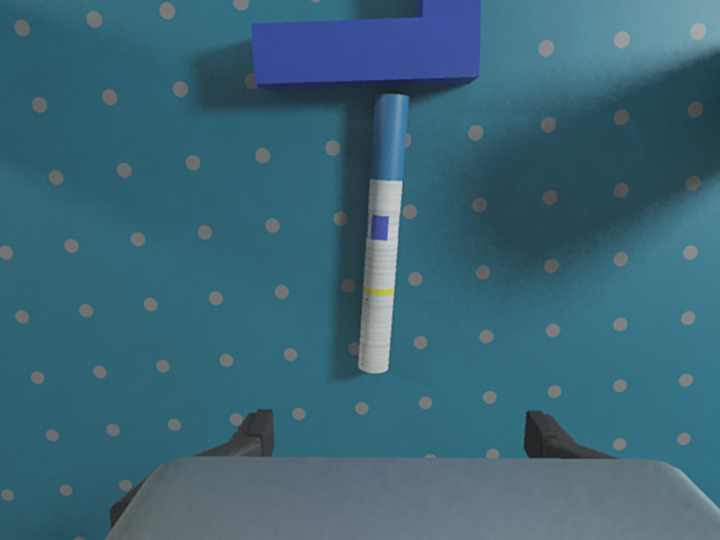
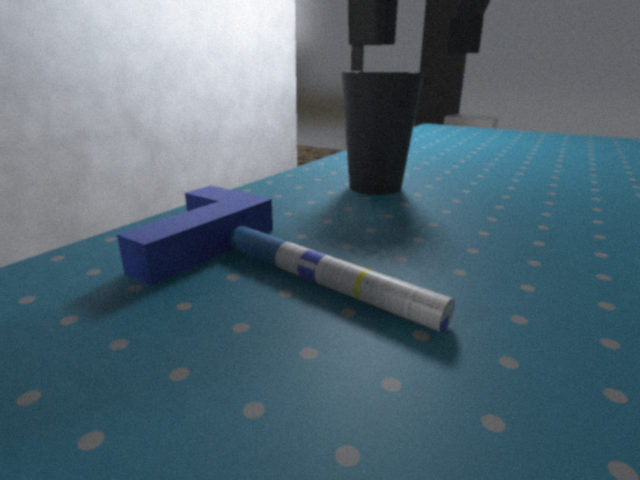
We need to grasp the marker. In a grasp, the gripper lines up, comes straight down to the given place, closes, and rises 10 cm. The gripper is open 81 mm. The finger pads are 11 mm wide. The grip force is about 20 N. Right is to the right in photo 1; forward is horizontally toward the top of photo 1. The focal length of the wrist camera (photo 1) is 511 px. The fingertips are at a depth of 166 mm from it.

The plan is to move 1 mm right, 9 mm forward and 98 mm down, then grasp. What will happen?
The fingers miss it, and close on air.

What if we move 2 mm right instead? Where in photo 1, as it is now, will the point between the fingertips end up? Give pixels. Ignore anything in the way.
(406, 428)

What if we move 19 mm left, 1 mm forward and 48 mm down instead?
(345, 365)
